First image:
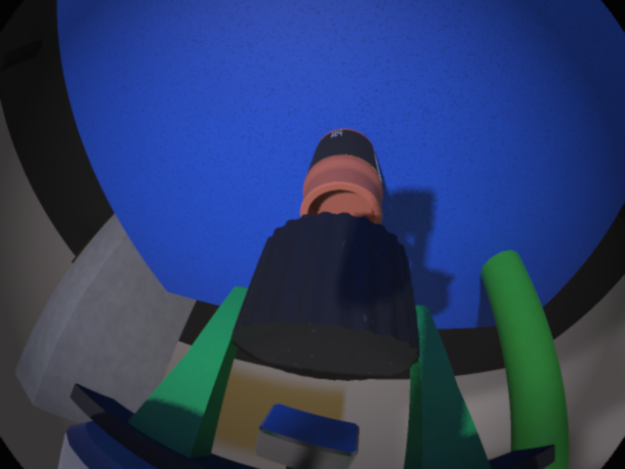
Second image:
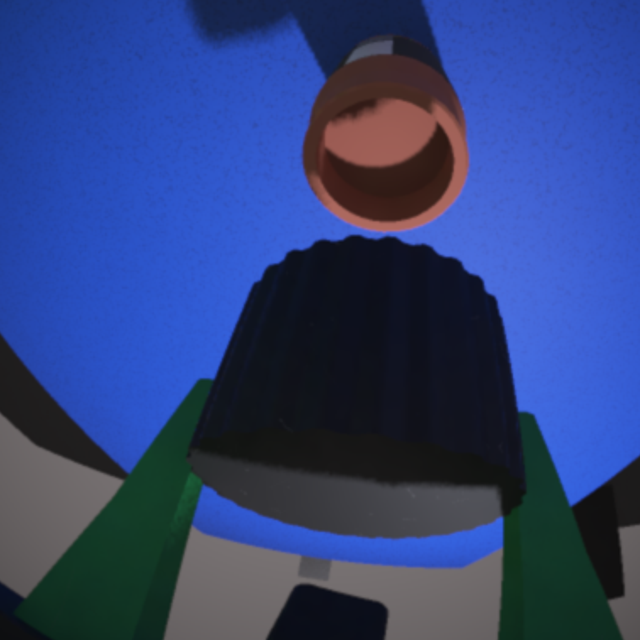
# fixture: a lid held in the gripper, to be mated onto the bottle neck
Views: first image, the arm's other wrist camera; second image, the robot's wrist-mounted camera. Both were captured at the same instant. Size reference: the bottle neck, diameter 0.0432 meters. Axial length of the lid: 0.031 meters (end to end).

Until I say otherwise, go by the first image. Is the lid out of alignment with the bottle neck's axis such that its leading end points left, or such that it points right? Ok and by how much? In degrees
0°

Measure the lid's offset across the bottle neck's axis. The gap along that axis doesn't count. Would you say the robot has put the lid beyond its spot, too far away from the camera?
No

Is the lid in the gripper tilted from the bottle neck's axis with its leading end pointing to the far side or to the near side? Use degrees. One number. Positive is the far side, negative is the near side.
0

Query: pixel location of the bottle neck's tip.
[340, 218]

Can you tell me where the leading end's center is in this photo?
[334, 270]

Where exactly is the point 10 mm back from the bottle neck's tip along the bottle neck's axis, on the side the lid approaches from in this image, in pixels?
[339, 231]

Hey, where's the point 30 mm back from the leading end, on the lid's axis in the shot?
[323, 357]

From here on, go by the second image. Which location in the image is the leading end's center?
[371, 342]

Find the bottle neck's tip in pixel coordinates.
[384, 164]

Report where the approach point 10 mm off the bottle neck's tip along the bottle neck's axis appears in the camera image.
[383, 182]

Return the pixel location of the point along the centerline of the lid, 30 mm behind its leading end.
[353, 496]

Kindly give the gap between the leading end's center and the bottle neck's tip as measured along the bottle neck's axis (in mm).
45.6 mm

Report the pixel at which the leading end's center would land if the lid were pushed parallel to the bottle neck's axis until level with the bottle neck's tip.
[384, 212]

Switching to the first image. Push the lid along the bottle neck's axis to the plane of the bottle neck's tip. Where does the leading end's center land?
[341, 195]
